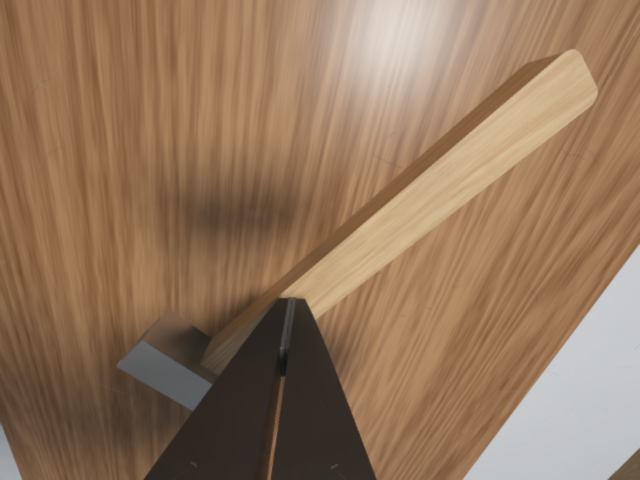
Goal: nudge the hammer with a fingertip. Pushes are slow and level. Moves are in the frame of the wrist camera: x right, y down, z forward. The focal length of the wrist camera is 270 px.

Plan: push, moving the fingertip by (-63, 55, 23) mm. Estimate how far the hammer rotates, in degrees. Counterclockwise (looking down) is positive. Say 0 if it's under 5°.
0

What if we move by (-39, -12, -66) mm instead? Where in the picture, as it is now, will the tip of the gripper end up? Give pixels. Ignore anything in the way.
(107, 331)
